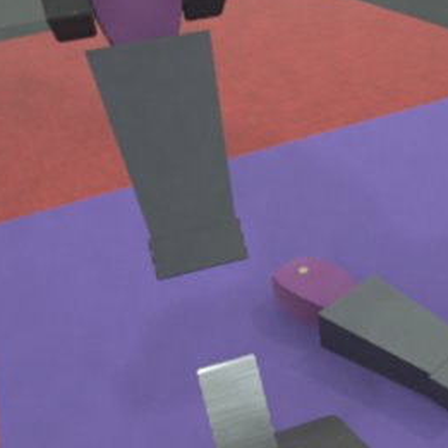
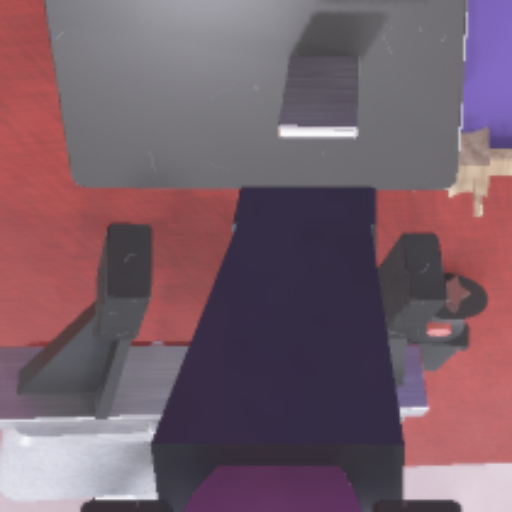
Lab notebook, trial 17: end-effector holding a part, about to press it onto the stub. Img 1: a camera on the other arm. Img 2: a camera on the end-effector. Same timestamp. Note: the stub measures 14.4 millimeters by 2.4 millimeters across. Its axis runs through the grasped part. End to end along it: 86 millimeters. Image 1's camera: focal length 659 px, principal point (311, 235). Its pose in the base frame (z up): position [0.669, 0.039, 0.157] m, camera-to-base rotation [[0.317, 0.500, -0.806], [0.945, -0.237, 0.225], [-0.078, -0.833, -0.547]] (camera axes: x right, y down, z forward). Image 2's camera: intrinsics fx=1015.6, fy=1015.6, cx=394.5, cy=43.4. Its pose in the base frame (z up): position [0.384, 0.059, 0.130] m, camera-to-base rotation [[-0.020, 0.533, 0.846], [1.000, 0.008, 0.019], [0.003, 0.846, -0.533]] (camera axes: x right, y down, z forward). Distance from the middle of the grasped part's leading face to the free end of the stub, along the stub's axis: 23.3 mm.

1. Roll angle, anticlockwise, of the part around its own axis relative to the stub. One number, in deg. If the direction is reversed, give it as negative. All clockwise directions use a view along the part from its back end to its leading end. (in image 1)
0.0
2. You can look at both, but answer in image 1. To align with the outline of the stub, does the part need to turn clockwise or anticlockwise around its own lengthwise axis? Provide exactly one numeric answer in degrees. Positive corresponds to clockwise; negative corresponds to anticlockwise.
0.0
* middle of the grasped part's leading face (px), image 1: (202, 268)
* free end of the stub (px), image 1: (225, 361)
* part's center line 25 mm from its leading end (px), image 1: (177, 166)
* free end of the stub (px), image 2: (317, 133)
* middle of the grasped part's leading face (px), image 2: (309, 210)
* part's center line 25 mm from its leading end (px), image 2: (297, 318)
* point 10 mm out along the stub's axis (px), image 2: (313, 164)
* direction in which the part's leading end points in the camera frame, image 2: [-0.01, -0.46, 0.89]
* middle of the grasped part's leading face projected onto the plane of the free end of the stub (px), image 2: (317, 133)
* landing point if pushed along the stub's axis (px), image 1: (225, 361)
